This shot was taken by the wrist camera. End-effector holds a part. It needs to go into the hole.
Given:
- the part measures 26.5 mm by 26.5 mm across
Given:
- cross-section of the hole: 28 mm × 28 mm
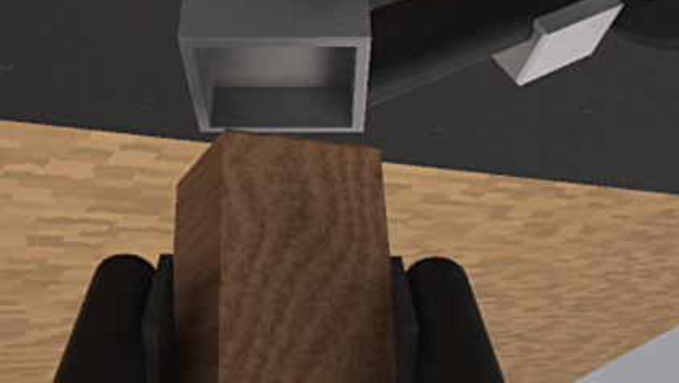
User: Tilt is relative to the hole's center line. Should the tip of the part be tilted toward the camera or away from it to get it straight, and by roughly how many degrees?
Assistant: Away from the camera, 7°
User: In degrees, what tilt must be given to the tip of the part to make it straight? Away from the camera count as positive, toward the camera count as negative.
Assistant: +7°
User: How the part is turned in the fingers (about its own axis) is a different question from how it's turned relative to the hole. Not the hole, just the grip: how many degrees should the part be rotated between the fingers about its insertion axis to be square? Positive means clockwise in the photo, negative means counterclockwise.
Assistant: -21°
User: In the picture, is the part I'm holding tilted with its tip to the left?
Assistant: Yes
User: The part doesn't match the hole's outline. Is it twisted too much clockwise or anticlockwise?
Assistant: clockwise
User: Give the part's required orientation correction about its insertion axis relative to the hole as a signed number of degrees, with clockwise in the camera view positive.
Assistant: -24°
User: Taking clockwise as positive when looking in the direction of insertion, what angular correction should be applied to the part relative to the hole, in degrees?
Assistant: -24°
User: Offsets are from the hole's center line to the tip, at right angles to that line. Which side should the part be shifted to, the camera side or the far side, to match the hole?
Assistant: The far side, 2.0 mm.
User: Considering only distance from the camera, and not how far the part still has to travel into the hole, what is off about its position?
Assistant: It is too close to the camera
